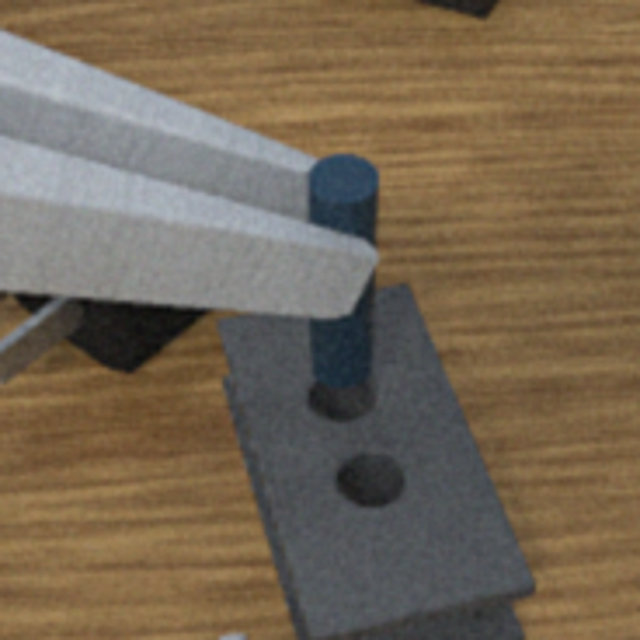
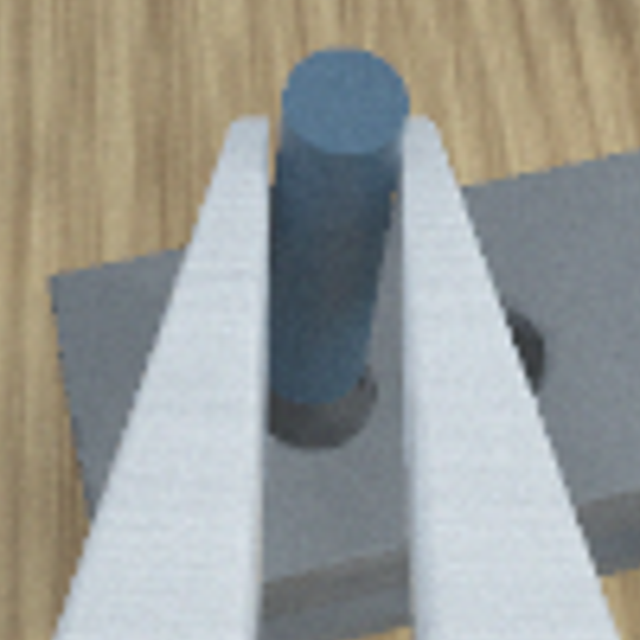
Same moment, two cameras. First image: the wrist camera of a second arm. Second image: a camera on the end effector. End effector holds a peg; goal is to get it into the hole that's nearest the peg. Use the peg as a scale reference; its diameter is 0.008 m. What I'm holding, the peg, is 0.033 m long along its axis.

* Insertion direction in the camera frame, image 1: [-0.08, 0.64, 0.76]
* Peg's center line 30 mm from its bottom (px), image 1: (343, 196)
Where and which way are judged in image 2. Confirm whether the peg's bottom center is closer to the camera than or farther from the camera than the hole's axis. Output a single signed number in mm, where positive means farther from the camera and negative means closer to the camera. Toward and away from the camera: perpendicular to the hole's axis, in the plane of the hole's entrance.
0.0
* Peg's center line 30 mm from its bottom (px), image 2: (342, 125)
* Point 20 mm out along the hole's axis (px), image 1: (342, 285)
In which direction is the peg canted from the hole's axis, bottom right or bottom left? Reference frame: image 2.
Left
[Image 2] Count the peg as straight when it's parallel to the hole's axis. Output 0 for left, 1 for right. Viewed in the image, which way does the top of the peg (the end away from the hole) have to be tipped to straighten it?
0
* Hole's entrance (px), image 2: (310, 391)
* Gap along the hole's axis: 5.8 mm
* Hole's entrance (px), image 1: (341, 393)
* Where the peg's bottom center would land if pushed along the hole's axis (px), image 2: (311, 391)
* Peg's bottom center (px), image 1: (341, 364)
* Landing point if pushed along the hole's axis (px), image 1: (341, 393)
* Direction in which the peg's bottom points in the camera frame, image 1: [-0.08, 0.60, 0.80]
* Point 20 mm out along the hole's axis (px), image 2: (314, 252)
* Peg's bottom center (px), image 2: (312, 354)
